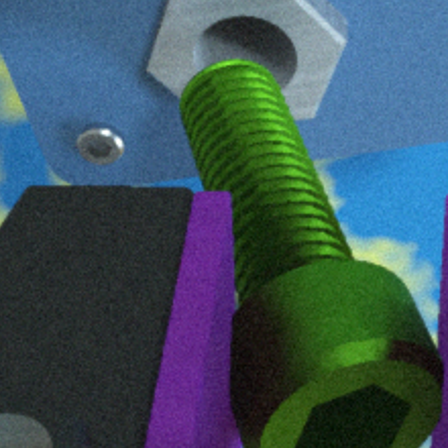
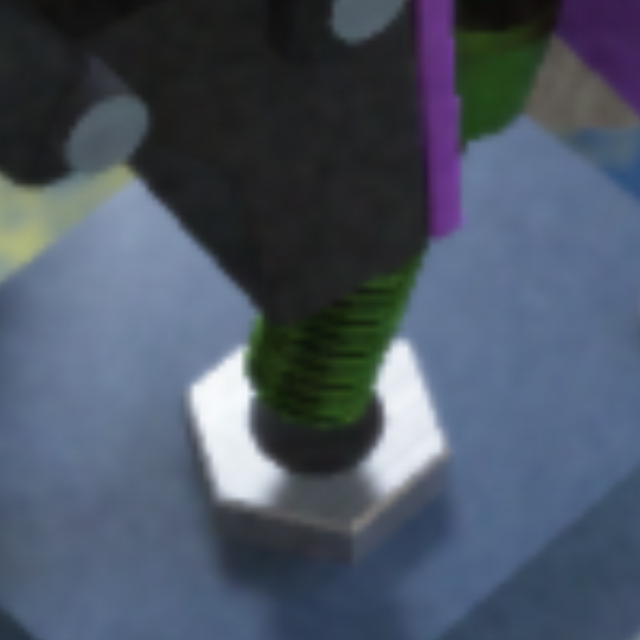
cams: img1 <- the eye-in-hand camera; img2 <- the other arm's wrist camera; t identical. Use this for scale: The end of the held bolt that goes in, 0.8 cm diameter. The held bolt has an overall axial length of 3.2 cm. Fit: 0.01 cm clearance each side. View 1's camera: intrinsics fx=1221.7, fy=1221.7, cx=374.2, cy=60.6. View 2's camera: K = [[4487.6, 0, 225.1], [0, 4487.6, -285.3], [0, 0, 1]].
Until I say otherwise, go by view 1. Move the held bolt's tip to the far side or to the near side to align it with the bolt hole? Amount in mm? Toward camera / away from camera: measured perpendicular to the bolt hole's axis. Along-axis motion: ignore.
Near side, 1 mm
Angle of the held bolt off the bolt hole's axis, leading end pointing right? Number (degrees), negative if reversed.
-17
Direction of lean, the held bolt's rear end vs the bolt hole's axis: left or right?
Right
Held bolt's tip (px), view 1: (228, 98)
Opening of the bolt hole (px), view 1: (245, 59)
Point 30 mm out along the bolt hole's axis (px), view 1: (208, 346)
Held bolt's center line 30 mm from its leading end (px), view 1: (342, 400)
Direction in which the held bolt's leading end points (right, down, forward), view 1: [-0.31, -0.56, 0.77]
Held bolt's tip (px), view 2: (306, 381)
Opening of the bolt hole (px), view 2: (316, 418)
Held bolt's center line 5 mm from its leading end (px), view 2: (328, 320)
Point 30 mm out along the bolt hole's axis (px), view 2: (317, 90)
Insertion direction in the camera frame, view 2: [0.01, 0.70, 0.71]
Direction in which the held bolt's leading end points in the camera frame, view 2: [-0.24, 0.79, 0.57]
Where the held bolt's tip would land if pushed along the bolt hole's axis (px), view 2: (306, 430)
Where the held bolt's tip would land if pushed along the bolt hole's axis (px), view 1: (233, 62)
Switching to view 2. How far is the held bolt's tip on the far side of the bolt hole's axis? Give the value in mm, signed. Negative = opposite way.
-1
